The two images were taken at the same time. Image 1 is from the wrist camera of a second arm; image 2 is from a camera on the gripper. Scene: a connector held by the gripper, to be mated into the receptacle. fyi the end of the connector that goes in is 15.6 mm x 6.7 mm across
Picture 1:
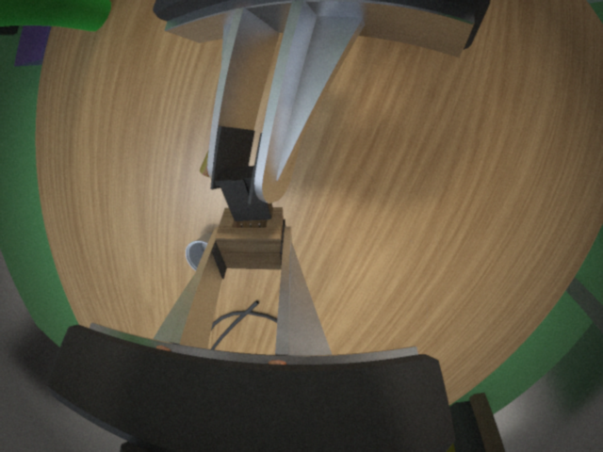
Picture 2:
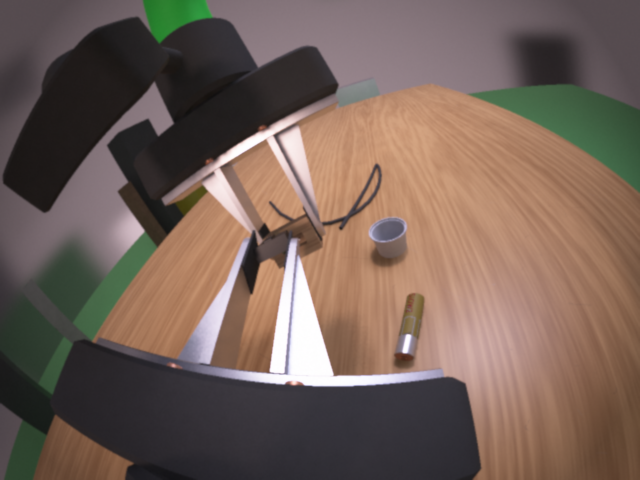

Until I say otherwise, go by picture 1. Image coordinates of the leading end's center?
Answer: [253, 214]
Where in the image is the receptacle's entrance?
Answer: [249, 221]
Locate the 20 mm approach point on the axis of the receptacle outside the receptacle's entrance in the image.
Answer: [242, 186]
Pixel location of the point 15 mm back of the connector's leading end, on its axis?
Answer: [244, 185]
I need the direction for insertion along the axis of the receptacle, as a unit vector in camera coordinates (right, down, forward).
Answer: [0.00, 0.69, 0.72]
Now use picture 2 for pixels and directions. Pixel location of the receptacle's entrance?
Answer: [292, 243]
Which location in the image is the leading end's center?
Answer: [276, 241]
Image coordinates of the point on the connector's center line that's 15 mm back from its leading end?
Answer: [273, 246]
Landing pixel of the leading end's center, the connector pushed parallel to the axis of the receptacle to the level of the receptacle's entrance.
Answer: [280, 237]
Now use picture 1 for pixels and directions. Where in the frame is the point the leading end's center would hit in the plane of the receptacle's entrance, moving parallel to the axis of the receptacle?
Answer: [257, 232]
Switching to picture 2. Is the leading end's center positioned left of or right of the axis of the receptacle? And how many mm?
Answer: 6.9 mm left
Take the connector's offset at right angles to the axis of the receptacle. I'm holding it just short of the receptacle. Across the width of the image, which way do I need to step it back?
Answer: To the right.
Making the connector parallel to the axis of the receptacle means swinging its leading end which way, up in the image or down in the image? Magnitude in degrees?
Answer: 4° up
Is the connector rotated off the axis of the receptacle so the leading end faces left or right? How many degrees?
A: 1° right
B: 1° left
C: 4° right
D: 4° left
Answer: D
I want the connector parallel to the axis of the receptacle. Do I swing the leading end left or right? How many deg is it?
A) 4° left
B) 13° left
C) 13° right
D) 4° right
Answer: D
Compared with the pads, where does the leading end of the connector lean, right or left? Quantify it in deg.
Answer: 4° left
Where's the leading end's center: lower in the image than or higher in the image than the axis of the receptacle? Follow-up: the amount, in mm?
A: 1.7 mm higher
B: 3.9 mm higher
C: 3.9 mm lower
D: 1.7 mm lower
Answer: B
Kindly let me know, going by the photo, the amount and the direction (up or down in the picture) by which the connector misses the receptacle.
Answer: Up, 3.9 mm
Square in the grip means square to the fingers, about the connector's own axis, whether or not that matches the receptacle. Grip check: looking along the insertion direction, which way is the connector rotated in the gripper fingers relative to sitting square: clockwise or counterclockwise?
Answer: Counterclockwise
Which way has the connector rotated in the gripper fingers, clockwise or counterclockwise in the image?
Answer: Counterclockwise
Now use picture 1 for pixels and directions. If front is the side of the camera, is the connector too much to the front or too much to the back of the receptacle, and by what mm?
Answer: Too much to the front, 7.6 mm.
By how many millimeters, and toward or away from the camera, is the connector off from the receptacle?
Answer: 7.6 mm toward the camera.
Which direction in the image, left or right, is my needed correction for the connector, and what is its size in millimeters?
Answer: Left, 2.3 mm
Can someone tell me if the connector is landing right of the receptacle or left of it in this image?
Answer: It's landing right of it.
